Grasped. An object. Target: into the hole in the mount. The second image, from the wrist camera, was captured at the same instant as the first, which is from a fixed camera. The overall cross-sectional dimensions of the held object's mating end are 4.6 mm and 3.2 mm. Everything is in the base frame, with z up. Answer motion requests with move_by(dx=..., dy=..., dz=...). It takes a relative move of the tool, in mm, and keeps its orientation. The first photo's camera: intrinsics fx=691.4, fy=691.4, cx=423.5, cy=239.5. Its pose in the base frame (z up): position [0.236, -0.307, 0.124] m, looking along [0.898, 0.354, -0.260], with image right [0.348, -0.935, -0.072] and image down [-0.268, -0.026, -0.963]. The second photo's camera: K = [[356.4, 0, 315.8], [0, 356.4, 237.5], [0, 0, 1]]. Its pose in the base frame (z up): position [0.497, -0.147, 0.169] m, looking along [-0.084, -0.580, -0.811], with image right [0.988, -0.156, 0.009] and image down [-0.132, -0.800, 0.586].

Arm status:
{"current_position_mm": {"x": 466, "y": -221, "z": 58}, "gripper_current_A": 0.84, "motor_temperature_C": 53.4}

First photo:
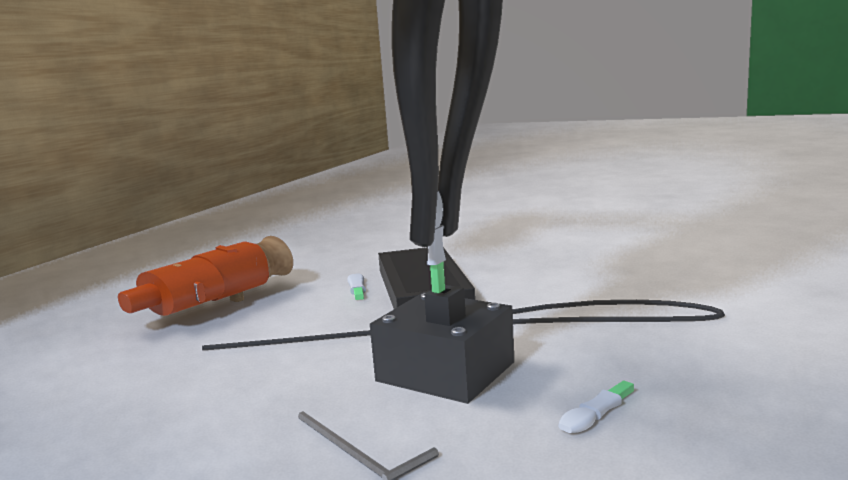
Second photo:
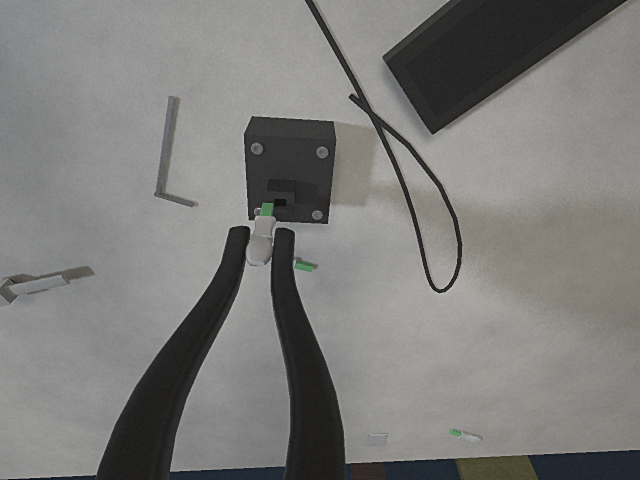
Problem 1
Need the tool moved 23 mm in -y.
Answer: move_by(dx=0, dy=-23, dz=0)
